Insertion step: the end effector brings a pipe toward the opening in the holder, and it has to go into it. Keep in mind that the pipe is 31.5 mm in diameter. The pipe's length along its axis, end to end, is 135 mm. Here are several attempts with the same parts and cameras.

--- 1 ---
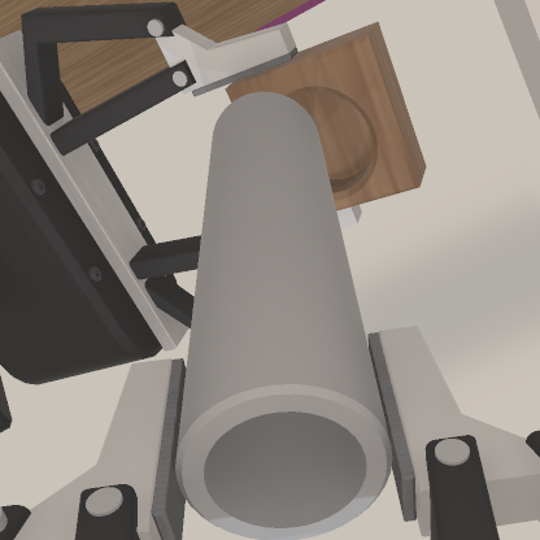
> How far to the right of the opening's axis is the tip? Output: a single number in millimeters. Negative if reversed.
-12.7

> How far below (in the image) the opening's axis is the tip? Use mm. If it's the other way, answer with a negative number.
-4.0

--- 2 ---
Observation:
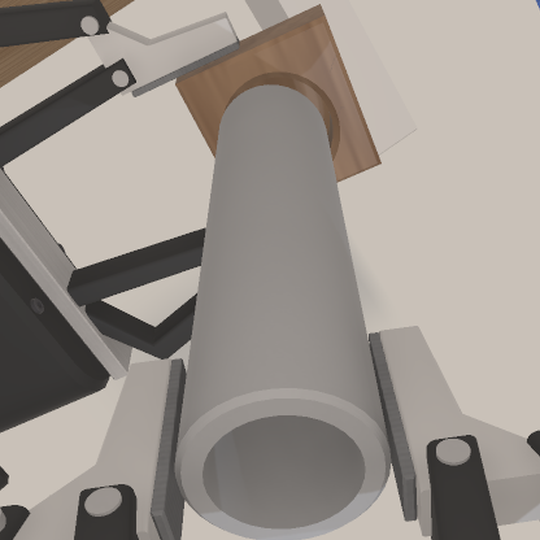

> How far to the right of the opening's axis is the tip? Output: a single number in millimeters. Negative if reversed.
-2.5

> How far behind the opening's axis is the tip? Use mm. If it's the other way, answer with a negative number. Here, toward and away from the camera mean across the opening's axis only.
-1.5

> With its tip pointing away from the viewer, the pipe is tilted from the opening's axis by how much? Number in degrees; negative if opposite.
-1

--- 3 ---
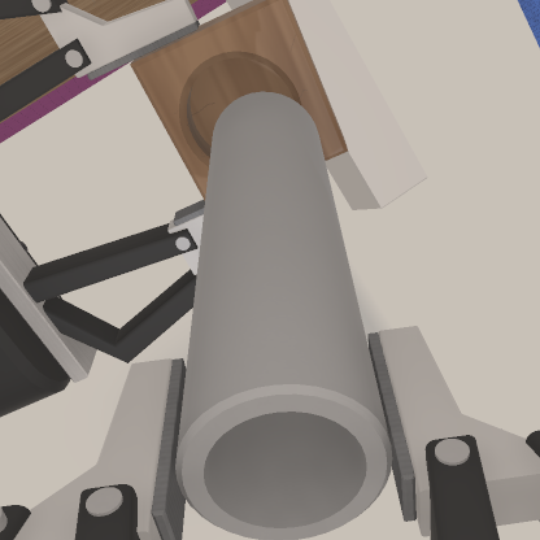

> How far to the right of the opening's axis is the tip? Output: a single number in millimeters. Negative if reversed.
6.7

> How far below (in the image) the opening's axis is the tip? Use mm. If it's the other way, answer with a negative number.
7.2

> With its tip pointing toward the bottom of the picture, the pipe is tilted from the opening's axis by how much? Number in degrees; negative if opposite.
-4

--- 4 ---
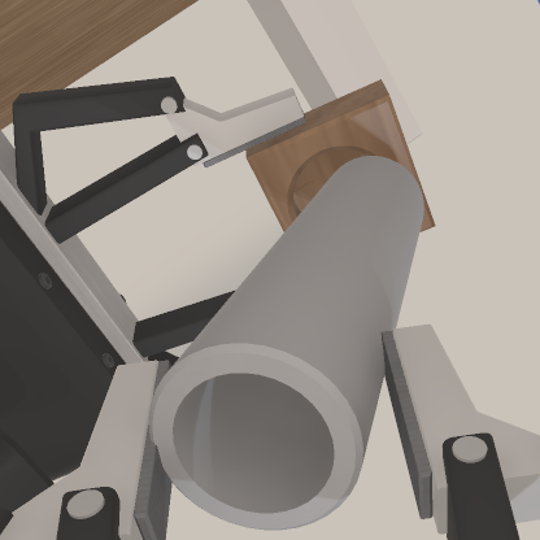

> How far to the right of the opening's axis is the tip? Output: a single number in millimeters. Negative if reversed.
8.2

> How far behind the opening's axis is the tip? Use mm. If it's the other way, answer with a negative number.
-0.3

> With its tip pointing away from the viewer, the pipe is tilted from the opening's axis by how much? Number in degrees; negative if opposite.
14

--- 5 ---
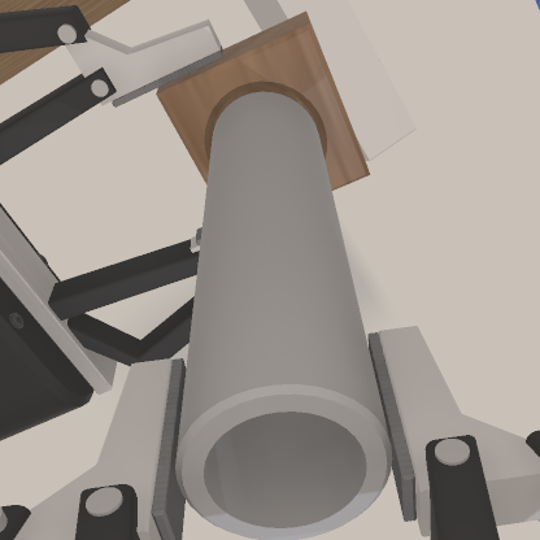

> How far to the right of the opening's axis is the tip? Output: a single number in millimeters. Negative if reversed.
0.0

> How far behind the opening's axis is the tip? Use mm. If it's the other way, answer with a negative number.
0.0

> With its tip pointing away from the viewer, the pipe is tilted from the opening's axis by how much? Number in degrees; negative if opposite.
0

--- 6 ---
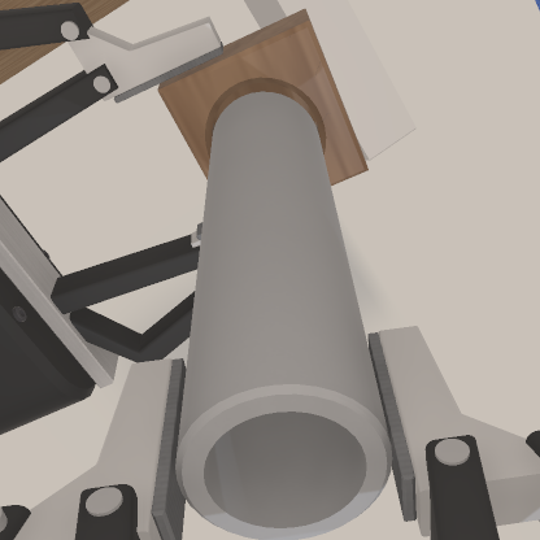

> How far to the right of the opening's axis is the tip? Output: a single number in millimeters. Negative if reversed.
0.0

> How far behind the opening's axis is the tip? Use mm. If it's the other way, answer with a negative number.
0.0

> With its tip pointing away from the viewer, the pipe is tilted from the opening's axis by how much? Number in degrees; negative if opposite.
0

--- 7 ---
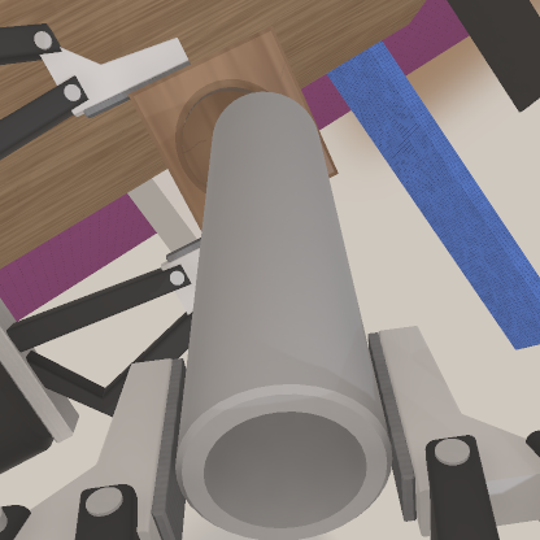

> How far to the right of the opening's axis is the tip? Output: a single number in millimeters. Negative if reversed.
8.0

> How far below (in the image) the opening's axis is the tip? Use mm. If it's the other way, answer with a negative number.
1.5

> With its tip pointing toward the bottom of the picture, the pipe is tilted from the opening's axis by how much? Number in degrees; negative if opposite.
-21
